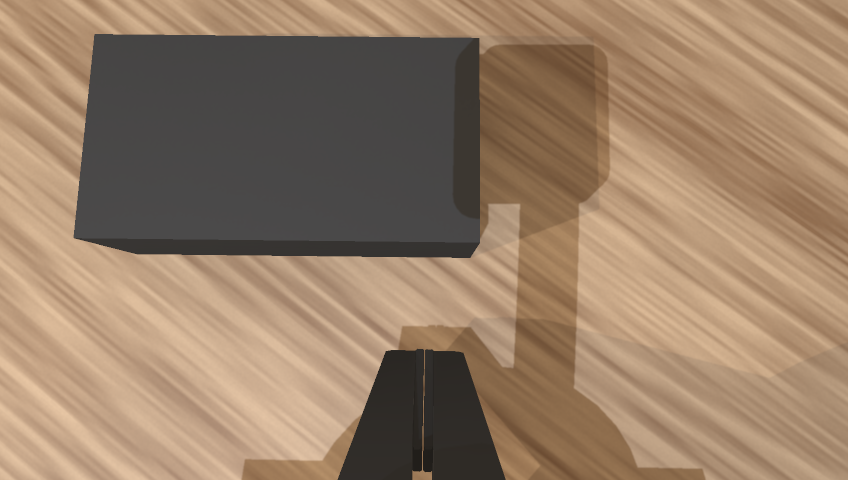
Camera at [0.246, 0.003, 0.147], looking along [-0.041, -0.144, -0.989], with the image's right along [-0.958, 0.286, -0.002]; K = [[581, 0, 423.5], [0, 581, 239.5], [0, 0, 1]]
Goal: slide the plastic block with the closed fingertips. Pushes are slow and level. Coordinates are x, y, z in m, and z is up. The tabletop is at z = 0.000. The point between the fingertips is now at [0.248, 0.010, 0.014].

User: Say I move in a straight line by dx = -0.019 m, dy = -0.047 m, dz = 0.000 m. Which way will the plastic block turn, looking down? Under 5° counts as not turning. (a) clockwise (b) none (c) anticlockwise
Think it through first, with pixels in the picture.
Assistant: The push goes from [424, 360] to [446, 144].
In the picture, it goes mostly up.
The center of mass is at [295, 153].
The push's line passes right of the center of mass.
Pushing up, right of the center of mass, turns it counterclockwise.
Answer: c

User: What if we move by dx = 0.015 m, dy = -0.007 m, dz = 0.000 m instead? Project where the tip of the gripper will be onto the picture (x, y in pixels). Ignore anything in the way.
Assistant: [353, 351]

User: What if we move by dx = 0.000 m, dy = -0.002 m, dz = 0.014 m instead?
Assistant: [421, 353]
